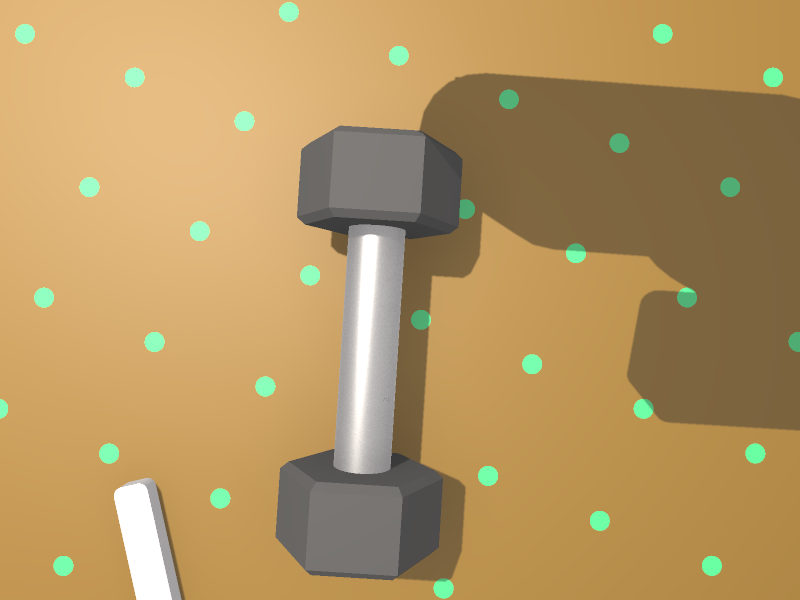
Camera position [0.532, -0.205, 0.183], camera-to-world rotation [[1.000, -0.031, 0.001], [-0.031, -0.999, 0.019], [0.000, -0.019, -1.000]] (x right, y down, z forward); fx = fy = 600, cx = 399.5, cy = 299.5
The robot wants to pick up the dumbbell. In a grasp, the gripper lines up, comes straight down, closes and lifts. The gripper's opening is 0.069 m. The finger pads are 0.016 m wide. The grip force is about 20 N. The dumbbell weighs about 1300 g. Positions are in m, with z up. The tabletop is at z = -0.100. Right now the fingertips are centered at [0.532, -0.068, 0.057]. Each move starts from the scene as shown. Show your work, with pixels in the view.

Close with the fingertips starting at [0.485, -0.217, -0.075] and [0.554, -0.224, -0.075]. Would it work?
Open fingertips: [292, 344] and [452, 353]
Their height above the table: 0.025 m
Way in: clear.
The fingers overlap it by 0.017 m from their tips.
Width at the pads: 0.023 m
Once gripped, the pads press on it head-on.
Weight: about 1300 g
Center of mass: [369, 347], 0.001 m horizontally from the middle of where it's gripped
The pads can hold that.
Answer: Yes.

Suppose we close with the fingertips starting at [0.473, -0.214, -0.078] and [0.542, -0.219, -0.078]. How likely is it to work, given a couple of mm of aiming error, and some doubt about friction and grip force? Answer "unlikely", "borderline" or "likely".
Open fingertips: [264, 338] and [423, 343]
Their height above the table: 0.022 m
Way in: clear.
The fingers overlap it by 0.019 m from their tips.
Width at the pads: 0.024 m
Once gripped, the pads press on it head-on.
Weight: about 1300 g
Center of mass: [369, 347], 0.002 m horizontally from the middle of where it's gripped
The pads can hold that.
Answer: likely

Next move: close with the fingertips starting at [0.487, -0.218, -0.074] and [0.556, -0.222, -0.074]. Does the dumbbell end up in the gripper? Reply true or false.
Open fingertips: [296, 345] and [457, 350]
Their height above the table: 0.026 m
Way in: clear.
The fingers overlap it by 0.015 m from their tips.
Width at the pads: 0.024 m
Once gripped, the pads press on it head-on.
Weight: about 1300 g
Center of mass: [369, 347], 0.001 m horizontally from the middle of where it's gripped
The pads can hold that.
Answer: true
